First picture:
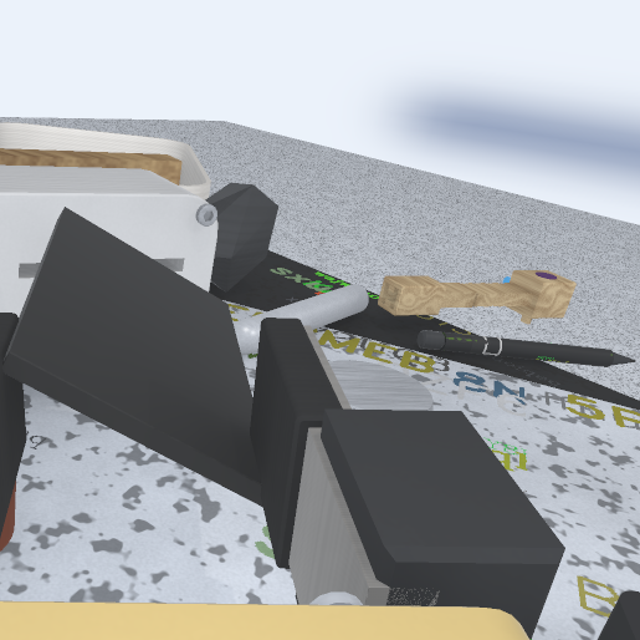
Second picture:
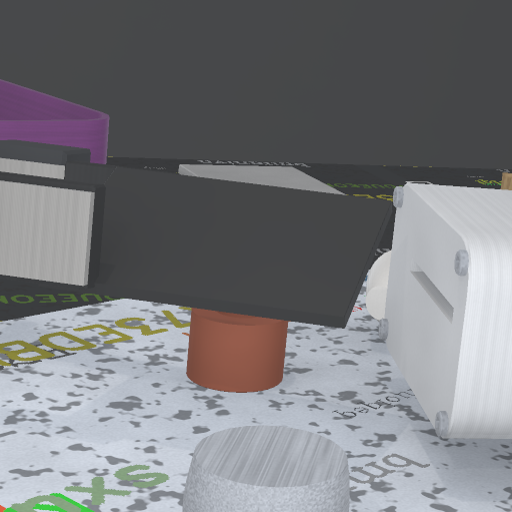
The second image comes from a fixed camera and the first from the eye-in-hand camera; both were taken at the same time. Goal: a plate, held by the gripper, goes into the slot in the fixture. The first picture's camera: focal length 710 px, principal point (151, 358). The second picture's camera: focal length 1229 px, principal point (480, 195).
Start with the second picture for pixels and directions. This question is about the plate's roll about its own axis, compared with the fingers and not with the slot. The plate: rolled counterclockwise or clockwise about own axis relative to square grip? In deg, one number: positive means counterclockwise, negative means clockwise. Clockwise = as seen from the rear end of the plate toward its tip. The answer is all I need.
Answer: -30.7
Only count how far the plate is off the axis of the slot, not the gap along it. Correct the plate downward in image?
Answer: Yes
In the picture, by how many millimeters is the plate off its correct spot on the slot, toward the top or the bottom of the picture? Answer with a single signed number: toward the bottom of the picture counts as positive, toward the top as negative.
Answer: -6.2 mm
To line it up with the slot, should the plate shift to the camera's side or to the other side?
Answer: the other side
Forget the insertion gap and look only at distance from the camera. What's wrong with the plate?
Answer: Too close to the camera.
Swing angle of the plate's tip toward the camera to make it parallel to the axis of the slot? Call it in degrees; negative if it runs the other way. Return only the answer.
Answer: -24.0
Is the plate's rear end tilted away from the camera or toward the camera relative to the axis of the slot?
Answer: away
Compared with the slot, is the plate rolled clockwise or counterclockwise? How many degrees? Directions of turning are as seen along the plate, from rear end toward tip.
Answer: clockwise, 25.3 degrees
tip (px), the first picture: (145, 262)
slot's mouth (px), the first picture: (105, 267)
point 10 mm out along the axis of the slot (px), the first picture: (119, 280)
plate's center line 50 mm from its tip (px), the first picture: (144, 351)
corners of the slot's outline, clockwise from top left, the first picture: (19, 263), (184, 258), (182, 271), (18, 278)
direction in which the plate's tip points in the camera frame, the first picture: [-0.01, -0.46, 0.89]
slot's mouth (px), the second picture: (430, 288)
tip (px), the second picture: (370, 261)
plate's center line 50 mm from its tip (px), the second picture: (183, 236)
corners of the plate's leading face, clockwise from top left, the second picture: (392, 200), (392, 211), (345, 328), (344, 317)
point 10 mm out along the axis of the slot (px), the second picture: (393, 286)
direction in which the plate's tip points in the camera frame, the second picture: [0.98, 0.12, -0.13]
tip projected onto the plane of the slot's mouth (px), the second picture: (436, 264)
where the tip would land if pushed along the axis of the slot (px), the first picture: (118, 241)
